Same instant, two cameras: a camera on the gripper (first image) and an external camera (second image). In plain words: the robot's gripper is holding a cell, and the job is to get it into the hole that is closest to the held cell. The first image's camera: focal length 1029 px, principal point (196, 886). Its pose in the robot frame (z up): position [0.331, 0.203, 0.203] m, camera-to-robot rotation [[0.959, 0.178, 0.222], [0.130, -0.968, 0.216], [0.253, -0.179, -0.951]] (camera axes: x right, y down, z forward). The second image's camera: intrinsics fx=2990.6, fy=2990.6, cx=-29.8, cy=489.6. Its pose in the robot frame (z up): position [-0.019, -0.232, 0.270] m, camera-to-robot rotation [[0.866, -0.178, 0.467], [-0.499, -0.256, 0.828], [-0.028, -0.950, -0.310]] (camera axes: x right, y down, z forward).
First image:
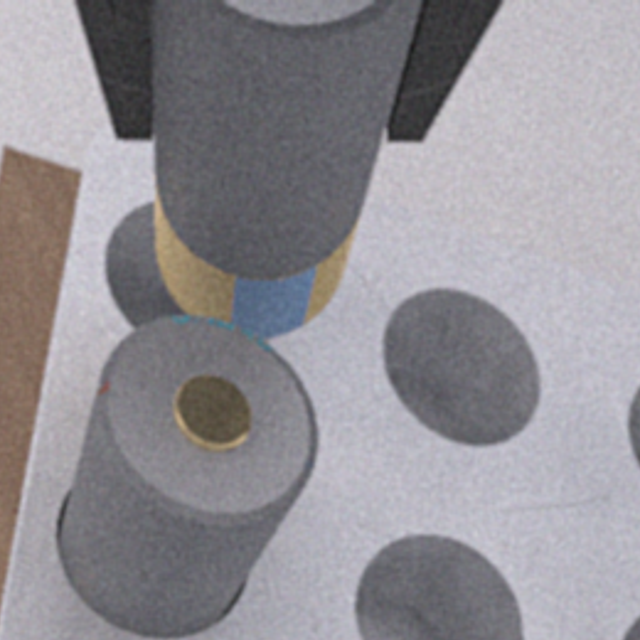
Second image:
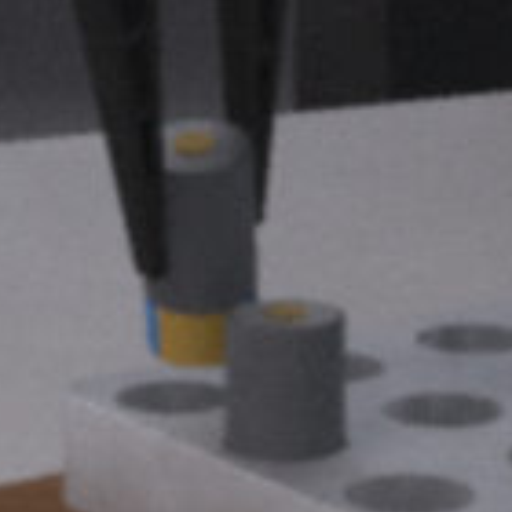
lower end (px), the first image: (252, 244)
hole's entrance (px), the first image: (196, 280)
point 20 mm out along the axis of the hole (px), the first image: (235, 166)
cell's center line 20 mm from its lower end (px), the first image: (266, 138)
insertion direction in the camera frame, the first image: [-0.25, 0.18, 0.95]
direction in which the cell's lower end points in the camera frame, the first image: [-0.02, -0.01, 1.00]
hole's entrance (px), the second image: (174, 397)
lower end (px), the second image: (203, 338)
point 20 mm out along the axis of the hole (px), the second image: (173, 313)
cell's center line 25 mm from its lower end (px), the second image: (198, 244)
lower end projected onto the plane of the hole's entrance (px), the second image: (203, 399)
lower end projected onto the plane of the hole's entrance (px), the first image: (222, 319)
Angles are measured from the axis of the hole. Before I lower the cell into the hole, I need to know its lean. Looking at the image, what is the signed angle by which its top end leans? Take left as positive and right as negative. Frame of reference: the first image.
9°
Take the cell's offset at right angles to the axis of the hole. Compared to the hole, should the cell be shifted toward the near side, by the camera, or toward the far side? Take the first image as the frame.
Toward the far side, 4.3 mm.
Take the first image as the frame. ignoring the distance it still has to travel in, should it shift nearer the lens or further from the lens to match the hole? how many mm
further from the lens, 4.3 mm
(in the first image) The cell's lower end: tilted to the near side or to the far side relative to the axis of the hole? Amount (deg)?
15° to the far side
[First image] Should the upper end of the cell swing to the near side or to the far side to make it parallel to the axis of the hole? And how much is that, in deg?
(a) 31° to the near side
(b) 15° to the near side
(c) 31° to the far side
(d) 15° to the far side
d
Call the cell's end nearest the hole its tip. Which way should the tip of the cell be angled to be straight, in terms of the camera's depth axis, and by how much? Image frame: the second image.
Toward the camera, 17°
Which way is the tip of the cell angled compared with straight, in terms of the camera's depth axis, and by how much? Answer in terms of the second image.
Away from the camera, 17°
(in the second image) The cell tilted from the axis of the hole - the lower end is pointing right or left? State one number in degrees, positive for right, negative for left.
2
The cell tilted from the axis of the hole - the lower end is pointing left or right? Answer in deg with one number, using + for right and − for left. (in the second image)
2
